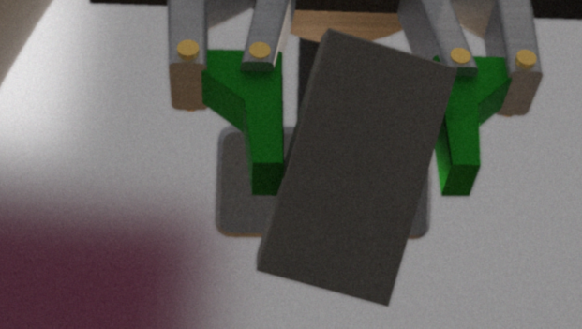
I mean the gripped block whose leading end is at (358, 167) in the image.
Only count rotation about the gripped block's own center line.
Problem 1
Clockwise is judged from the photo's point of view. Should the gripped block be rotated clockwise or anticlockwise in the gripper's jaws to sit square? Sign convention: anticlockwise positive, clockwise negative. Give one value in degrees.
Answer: 16
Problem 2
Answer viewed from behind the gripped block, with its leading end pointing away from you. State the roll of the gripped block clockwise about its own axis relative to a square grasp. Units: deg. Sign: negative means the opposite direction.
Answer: -16
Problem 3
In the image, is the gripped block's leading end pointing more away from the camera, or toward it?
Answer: toward
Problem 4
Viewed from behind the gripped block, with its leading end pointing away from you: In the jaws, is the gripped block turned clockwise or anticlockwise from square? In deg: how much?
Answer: 16° anticlockwise
